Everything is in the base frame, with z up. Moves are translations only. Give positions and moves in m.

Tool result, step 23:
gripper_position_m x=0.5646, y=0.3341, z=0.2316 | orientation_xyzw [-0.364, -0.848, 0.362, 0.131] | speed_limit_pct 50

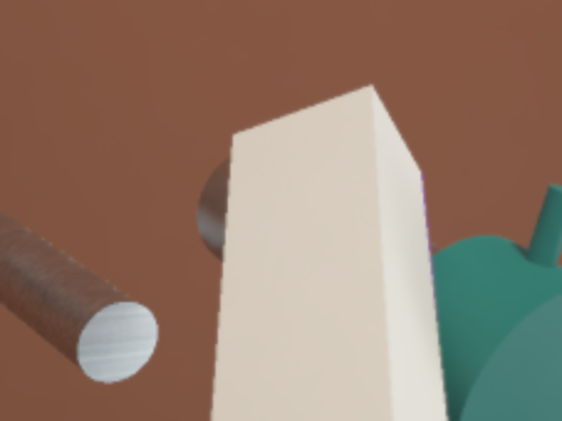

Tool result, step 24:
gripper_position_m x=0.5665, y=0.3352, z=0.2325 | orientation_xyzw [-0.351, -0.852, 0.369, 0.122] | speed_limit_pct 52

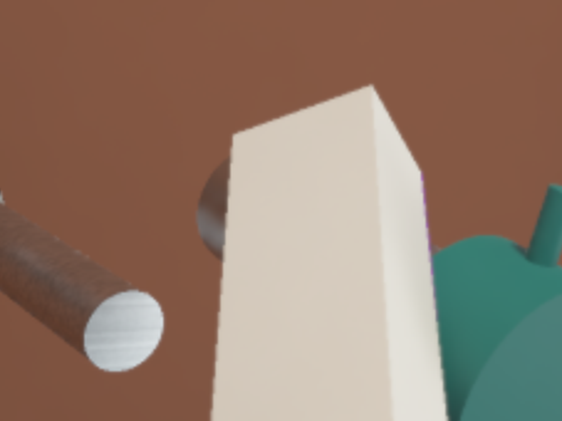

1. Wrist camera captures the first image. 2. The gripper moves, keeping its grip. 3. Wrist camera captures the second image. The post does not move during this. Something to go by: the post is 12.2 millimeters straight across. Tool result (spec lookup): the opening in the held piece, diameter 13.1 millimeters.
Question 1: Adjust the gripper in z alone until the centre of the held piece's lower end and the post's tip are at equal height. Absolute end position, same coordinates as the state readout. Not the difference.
x=0.5665, y=0.3352, z=0.2300
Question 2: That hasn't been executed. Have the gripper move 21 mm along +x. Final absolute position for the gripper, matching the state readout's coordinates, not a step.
x=0.5875, y=0.3352, z=0.2325
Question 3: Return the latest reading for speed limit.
52%
